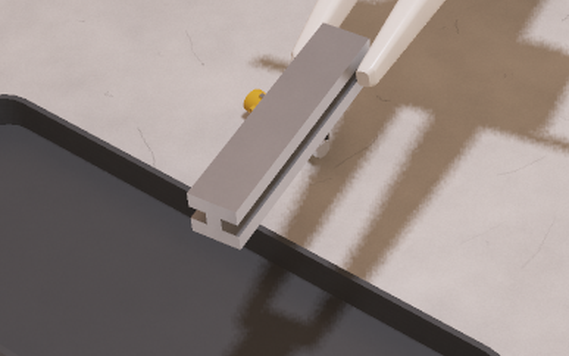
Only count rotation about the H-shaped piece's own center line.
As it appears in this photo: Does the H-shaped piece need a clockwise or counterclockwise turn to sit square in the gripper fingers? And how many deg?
5.6° counterclockwise
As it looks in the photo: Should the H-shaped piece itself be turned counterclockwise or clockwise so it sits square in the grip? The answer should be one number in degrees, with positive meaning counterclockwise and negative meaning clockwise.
5.6
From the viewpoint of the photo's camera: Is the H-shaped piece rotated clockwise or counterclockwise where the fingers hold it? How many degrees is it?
5.6° clockwise
